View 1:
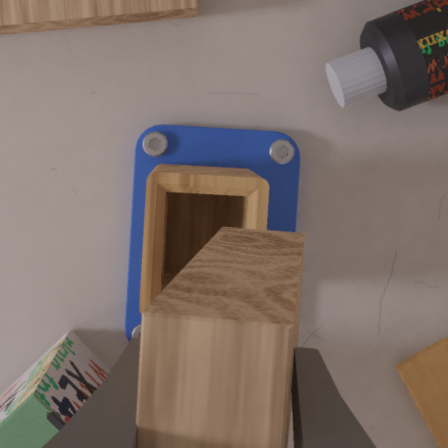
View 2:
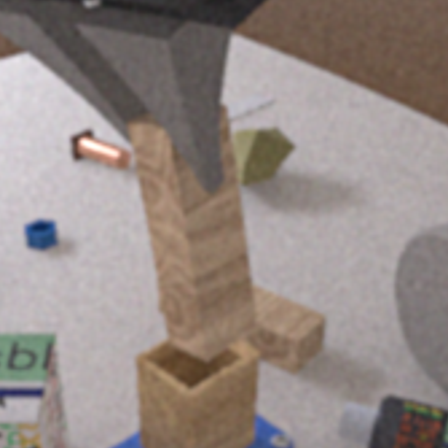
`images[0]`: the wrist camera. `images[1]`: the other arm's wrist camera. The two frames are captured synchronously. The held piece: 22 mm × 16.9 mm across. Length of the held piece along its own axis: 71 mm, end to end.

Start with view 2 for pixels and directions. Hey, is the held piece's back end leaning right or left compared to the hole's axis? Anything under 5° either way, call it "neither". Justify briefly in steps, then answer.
Tip at [213, 337]
50 mm back along its center line: [189, 183]
If it were straight, that would be at [213, 190]
The difference has a component of 24.4 px left
At about 3.61 px/mm, that's 24.4 / 3.61 = 6.8 mm
Its back end leans asin(6.8 / 50) = 8° that way, so its tip points right
So: Left
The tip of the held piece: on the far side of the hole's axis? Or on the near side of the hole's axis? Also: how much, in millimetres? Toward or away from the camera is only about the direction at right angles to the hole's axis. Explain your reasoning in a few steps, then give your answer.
Tip at [213, 337], hole at [197, 355]
Gap along the axis ≈ 15.8 mm
Pushed straight in, it lands at [212, 377]
Its miss has a component of 21.8 px to the near side
Scale that way ≈ 1.97 px/mm
Offset = 21.8 / 1.97 = 11.1 mm
So: 11.1 mm to the near side
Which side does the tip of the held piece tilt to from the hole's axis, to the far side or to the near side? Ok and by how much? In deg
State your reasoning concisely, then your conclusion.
If it were straight, the held piece would be seen about 53° from end-on
It's seen about 60° from end-on
Its back end leans 60 - 53 = 7° to the far side, so its tip points to the near side
So: 7° to the near side
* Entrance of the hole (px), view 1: [204, 247]
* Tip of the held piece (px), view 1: [260, 282]
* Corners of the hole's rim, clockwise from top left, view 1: [165, 192], [249, 197], [242, 302], [159, 298]
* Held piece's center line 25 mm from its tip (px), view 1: [249, 313]
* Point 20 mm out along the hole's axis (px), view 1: [206, 263]
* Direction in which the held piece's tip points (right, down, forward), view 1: [0.11, -0.04, 0.99]
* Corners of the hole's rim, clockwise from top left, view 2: [151, 357], [204, 327], [243, 352], [190, 384]
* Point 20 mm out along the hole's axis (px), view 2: [197, 304]
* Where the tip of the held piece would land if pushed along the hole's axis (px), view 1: [253, 268]
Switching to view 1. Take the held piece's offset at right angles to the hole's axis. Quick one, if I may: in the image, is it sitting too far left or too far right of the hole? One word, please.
right
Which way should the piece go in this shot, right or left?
It should go left.
